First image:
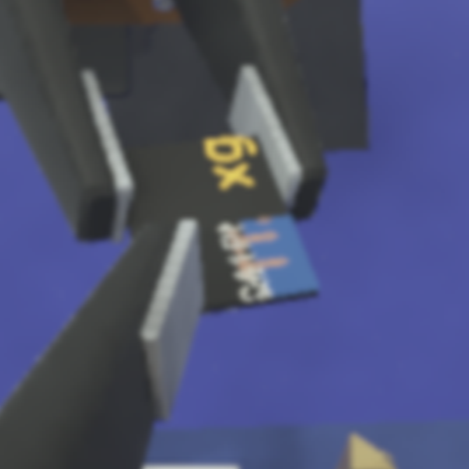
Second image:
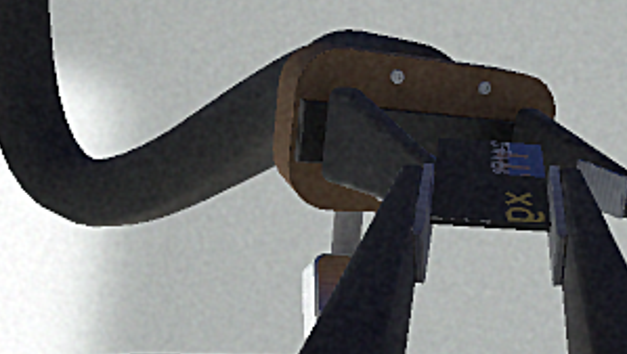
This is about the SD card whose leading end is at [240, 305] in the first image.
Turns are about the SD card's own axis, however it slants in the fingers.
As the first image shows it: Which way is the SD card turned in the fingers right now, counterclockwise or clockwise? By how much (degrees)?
Counterclockwise, 4°
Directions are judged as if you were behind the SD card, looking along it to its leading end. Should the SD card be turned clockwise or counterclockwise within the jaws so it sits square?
Counterclockwise
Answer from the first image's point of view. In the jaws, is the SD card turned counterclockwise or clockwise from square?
Counterclockwise
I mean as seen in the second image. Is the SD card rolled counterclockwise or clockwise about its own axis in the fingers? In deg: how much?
Clockwise, 4°
